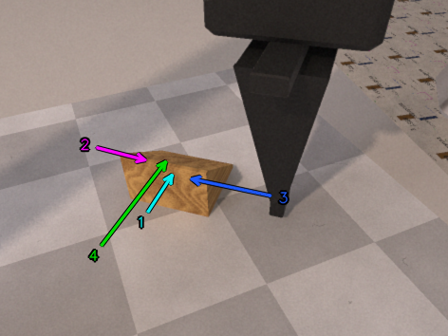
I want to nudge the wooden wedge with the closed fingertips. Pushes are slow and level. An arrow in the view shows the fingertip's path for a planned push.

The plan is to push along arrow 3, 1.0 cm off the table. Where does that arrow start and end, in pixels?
From (270, 195) to (192, 179)

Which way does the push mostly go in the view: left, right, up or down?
left

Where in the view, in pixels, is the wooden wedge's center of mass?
(177, 175)

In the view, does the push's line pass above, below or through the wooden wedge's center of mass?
Through it

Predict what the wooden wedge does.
It slides along with almost no turn.
